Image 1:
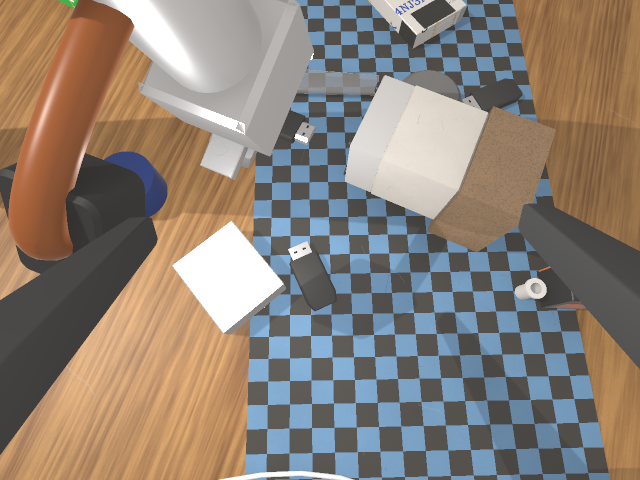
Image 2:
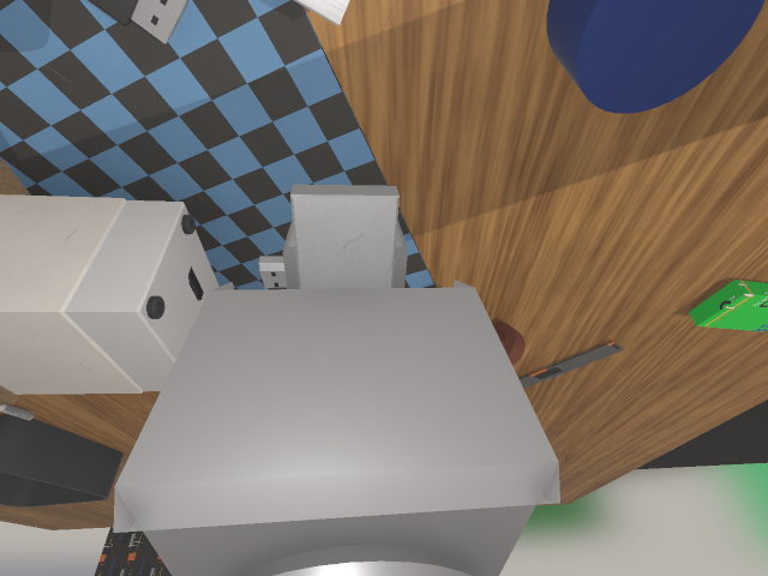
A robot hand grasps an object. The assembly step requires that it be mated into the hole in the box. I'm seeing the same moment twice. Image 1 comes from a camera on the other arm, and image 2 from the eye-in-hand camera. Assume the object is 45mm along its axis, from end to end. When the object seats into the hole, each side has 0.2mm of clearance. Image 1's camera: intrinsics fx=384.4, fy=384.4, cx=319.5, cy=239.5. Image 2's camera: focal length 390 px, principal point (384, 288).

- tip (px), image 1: (311, 134)
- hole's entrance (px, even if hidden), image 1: (361, 137)
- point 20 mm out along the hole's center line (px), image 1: (334, 126)
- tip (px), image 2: (262, 274)
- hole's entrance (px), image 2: (195, 286)
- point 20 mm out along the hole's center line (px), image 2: (250, 286)
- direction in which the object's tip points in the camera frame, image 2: [-1.00, 0.01, -0.10]
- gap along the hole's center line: 29 mm
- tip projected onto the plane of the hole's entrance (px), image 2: (174, 272)
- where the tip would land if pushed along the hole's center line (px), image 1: (353, 151)
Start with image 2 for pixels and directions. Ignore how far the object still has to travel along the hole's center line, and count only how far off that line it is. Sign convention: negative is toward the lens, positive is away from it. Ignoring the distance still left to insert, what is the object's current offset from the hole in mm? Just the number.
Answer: -17
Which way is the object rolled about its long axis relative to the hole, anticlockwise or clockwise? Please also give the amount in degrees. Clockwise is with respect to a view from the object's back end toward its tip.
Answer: 4.9° anticlockwise
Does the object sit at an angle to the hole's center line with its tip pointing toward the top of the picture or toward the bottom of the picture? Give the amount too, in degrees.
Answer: 1.3° down
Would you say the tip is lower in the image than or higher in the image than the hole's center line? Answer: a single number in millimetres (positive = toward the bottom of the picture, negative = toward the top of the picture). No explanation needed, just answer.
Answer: -5
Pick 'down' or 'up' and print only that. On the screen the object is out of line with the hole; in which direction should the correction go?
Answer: down
